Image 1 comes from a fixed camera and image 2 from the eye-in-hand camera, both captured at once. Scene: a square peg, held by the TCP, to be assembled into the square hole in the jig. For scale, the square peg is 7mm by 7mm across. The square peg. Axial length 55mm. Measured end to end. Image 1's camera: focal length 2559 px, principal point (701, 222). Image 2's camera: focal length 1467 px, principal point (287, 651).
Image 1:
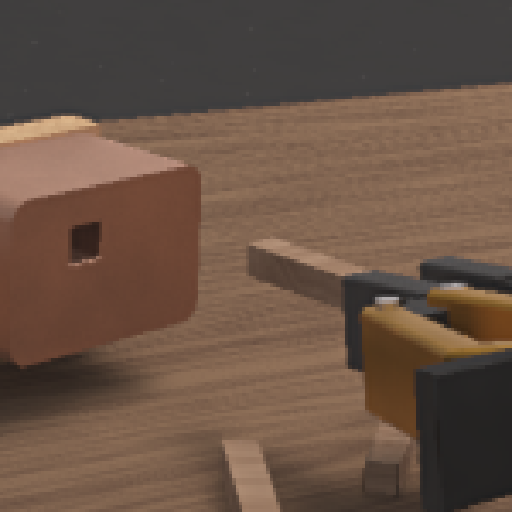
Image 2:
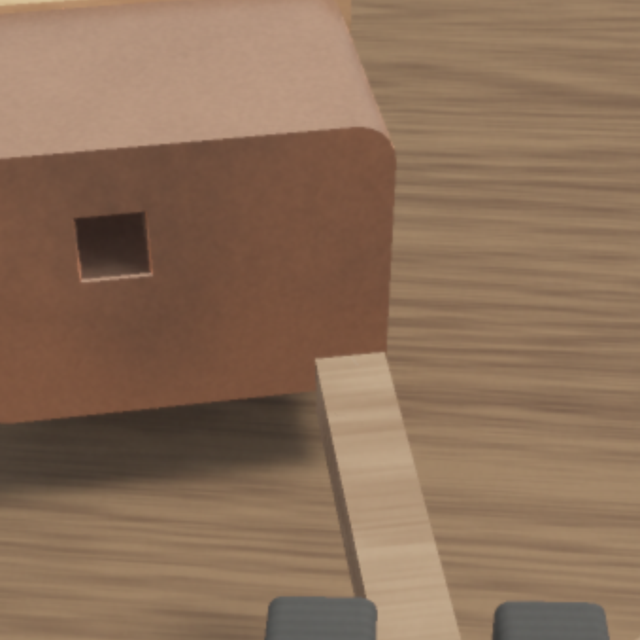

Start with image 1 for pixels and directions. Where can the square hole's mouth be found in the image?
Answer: (85, 243)
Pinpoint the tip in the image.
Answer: (259, 256)
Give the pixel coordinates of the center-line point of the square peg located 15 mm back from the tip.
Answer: (309, 274)
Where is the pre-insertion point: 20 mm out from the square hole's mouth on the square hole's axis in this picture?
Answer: (153, 266)
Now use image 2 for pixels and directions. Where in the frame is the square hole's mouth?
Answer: (113, 247)
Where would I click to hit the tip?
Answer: (349, 381)
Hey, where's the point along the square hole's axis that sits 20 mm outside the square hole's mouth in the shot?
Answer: (127, 355)
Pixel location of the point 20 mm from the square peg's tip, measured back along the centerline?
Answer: (380, 514)
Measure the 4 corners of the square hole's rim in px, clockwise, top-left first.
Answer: (73, 219), (145, 212), (150, 274), (81, 280)
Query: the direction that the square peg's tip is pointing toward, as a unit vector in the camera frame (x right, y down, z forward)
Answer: [-0.12, -0.74, 0.66]
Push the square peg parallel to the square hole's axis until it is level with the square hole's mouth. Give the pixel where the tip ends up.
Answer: (305, 230)
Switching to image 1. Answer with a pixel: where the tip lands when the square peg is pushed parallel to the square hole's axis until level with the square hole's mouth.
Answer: (165, 225)
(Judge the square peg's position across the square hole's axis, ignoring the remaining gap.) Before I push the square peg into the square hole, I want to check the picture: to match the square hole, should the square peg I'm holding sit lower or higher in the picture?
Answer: lower
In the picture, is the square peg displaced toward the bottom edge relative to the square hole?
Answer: No
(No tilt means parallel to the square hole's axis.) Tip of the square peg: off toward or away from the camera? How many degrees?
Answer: Away, 2°
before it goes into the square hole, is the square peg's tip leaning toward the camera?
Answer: no
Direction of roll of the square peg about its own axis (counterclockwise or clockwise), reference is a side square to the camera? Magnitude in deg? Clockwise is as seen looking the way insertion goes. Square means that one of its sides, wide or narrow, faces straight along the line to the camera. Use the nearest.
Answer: Hard to tell from this view: somewhere between 21 degrees counterclockwise and 54 degrees counterclockwise. I'd look again from closer, or from another side.
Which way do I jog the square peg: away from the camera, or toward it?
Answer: toward
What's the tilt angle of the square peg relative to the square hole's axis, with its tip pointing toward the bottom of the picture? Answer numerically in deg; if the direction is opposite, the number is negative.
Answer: -1
